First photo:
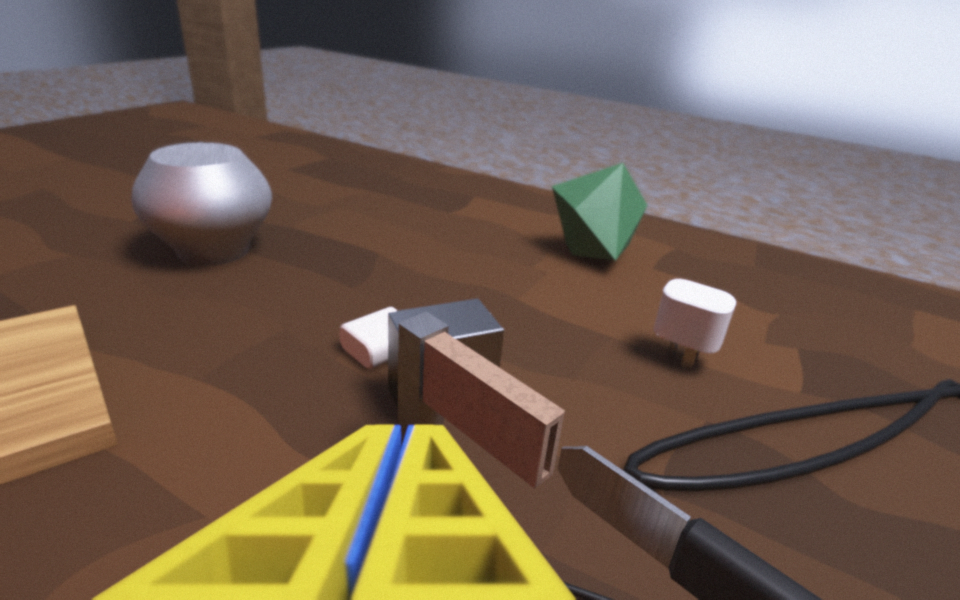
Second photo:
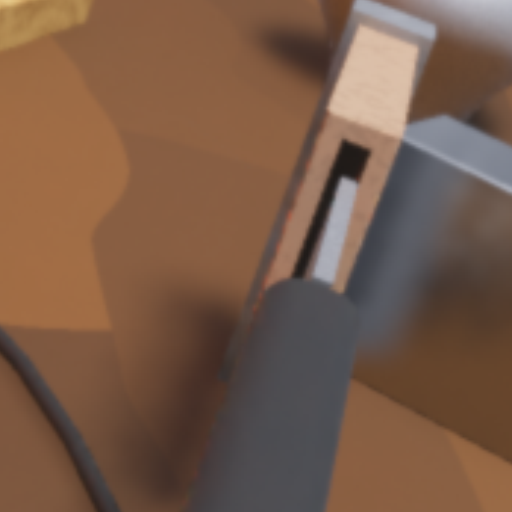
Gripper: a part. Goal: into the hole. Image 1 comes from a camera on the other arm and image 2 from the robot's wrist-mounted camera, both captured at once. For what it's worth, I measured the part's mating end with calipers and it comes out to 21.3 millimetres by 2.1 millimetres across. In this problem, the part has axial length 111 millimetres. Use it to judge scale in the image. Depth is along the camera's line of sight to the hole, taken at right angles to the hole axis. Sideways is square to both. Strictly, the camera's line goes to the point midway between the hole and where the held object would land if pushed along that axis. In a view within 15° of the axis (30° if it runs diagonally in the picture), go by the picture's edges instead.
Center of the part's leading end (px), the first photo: (560,458)
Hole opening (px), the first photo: (549,450)
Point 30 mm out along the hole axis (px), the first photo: (624,505)
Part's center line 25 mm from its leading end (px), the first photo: (623,503)
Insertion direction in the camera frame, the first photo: [-0.71, -0.40, 0.58]
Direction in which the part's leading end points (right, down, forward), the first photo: [-0.71, -0.40, 0.58]
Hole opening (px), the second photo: (326,226)
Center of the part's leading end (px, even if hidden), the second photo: (325,239)
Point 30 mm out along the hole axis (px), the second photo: (302,305)
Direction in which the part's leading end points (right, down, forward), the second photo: [0.03, -0.30, 0.95]
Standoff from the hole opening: 4.2 mm
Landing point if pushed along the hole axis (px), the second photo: (328,229)
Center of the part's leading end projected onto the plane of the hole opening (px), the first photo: (550,451)

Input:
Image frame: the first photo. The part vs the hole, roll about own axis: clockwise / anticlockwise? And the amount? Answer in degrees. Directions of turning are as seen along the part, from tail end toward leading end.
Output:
0°

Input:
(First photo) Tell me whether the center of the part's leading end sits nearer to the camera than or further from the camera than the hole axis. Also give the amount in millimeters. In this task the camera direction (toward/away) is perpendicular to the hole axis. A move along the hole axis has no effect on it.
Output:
0.5 mm further
